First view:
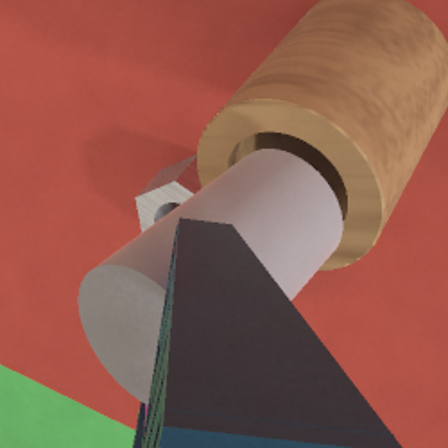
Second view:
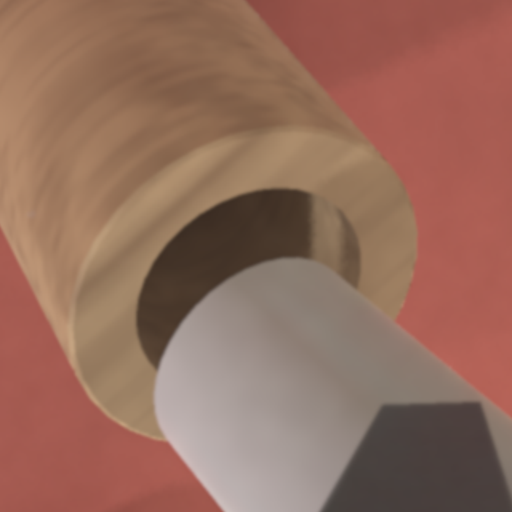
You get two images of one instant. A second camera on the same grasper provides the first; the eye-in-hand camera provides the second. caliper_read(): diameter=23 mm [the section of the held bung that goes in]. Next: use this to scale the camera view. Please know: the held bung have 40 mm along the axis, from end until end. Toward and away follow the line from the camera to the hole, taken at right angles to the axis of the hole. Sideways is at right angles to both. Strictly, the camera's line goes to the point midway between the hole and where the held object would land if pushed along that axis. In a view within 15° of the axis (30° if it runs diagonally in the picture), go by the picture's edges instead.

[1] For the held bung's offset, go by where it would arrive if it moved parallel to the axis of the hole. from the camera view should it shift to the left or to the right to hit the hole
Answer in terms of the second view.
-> to the right

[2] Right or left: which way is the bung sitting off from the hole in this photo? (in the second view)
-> left
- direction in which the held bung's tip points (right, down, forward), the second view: [-0.58, -0.40, 0.71]
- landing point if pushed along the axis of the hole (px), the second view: (231, 319)
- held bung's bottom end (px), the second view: (257, 360)
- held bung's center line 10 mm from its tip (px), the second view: (315, 419)
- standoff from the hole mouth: 6.8 mm
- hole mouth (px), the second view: (251, 292)

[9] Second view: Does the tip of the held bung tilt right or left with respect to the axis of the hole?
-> left
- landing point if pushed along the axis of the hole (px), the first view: (300, 184)
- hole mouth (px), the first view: (285, 188)
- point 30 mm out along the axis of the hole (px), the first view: (211, 294)

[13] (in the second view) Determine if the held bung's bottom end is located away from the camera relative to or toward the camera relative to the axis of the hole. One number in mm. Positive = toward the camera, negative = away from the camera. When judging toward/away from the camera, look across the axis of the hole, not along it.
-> -1.4

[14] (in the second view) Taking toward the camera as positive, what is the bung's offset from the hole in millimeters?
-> -1.4 mm
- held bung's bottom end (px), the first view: (286, 206)
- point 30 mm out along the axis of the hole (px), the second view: (387, 492)
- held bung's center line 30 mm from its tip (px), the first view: (182, 302)

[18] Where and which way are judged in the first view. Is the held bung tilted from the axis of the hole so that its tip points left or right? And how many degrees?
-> right, 9°

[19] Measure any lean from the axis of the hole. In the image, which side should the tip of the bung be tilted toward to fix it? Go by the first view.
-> Left

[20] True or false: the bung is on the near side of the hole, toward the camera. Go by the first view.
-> True
